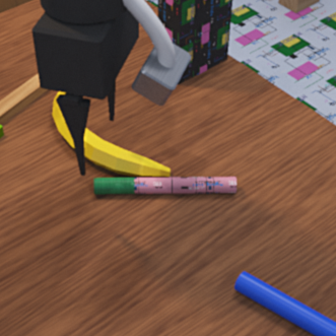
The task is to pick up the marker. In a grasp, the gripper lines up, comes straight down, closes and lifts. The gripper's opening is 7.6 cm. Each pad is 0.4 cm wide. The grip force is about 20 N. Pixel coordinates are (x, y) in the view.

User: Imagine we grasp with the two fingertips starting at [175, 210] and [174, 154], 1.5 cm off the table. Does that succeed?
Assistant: No.
